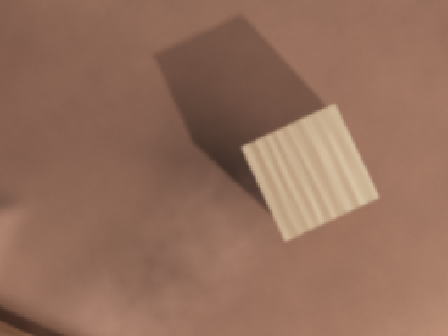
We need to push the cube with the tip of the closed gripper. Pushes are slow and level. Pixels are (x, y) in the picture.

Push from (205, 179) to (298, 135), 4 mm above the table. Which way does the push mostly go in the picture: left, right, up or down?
right

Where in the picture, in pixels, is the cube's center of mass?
(308, 170)

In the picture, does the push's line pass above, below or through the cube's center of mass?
Above it

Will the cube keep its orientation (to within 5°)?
No.
